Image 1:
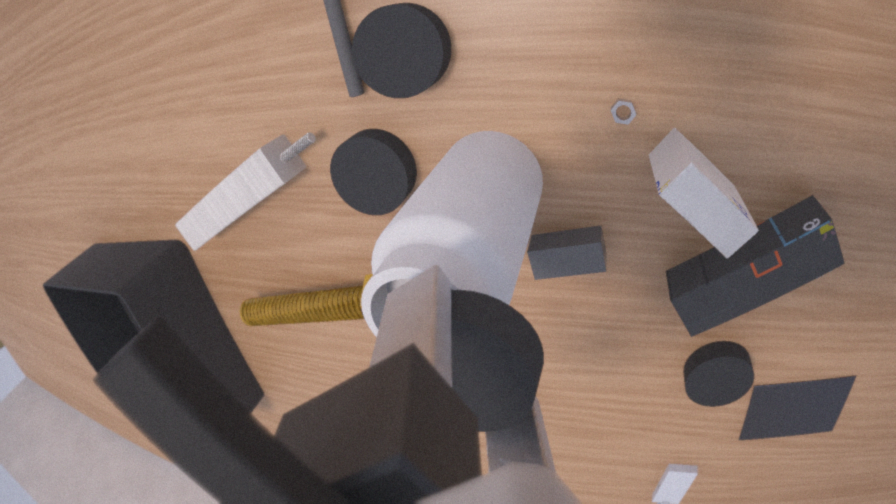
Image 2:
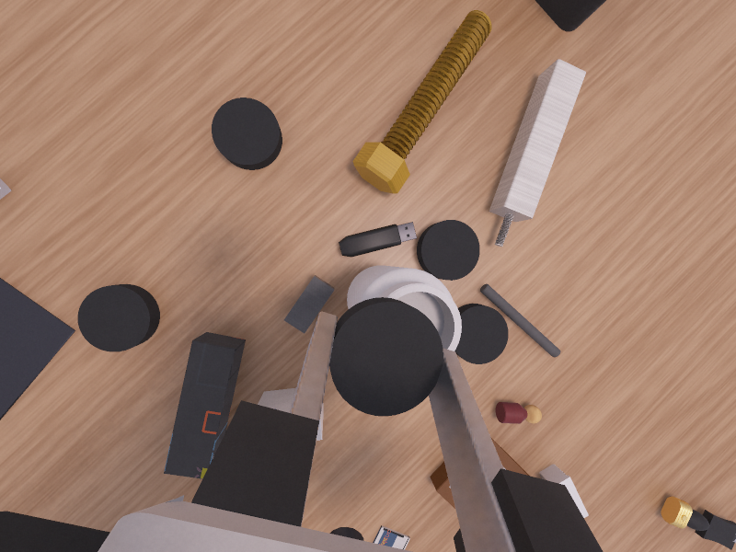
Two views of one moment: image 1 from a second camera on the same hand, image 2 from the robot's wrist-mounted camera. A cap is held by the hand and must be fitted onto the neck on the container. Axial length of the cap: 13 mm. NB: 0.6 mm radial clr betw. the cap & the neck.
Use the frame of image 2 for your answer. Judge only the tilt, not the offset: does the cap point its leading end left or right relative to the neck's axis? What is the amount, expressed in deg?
Left, 3°
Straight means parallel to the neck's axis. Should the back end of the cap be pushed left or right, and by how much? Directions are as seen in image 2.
Left, 3°
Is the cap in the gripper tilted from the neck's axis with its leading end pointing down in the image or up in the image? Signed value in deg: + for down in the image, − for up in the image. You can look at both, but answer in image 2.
-1
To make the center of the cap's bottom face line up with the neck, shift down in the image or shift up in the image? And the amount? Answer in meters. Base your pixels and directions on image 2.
Up, 0.0074 m
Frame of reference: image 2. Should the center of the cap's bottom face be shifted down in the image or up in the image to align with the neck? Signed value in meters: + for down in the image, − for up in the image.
-0.0074
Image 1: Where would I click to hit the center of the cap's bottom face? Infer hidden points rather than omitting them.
[472, 349]
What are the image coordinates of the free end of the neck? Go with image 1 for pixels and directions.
[417, 321]
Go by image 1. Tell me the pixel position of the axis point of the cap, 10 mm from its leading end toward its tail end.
[461, 373]
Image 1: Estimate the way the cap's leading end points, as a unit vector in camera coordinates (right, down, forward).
[0.32, -0.49, 0.81]
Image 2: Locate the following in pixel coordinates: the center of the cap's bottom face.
[380, 349]
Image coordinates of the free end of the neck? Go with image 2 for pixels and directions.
[418, 328]
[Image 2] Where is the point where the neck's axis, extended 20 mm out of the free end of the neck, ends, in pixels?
[433, 340]
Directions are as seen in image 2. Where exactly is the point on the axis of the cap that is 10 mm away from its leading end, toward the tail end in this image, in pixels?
[386, 356]
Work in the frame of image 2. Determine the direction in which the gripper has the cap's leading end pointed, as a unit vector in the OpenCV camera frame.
[-0.16, -0.06, 0.98]
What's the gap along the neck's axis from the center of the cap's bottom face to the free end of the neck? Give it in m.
0.0033 m
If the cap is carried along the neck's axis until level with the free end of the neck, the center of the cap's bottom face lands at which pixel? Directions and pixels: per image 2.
[379, 347]
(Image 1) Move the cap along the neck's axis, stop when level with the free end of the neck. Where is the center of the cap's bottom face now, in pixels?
[475, 342]
